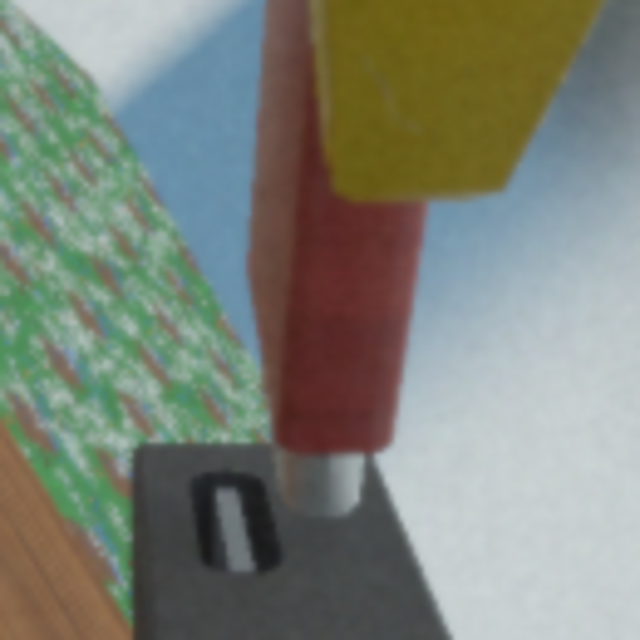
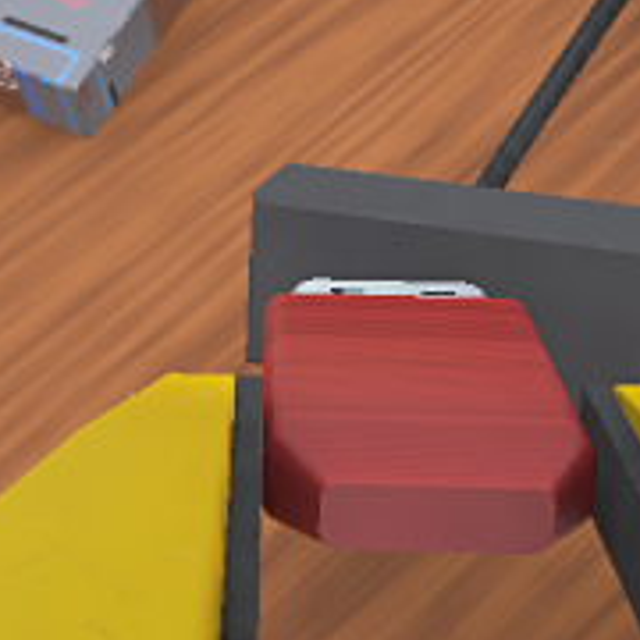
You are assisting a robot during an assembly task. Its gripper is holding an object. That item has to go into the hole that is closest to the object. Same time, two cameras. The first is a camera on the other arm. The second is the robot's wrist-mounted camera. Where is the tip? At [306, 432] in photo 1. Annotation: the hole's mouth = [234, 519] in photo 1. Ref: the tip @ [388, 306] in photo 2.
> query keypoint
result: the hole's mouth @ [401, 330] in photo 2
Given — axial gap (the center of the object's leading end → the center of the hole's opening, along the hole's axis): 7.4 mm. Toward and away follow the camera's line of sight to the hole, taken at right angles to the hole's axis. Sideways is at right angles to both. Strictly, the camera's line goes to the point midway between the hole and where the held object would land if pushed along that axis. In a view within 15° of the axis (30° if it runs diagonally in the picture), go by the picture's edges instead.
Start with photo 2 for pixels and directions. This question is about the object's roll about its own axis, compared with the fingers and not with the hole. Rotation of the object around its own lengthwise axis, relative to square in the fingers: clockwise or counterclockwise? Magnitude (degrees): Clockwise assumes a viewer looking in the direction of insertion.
0 degrees
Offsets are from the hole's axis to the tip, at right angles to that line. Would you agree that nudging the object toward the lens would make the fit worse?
Yes
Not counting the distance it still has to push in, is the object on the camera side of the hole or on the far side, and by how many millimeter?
On the camera side, 5.0 mm.
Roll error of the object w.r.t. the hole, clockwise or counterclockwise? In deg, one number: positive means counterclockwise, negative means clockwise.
+1
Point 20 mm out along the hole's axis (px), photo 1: [242, 279]
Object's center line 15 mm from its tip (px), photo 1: [323, 270]
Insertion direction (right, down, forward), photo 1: [0.00, 0.90, 0.44]
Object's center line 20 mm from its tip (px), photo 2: [405, 381]
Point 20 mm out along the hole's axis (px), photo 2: [361, 398]
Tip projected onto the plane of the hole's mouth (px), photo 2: [402, 285]
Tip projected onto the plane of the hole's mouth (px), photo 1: [302, 517]
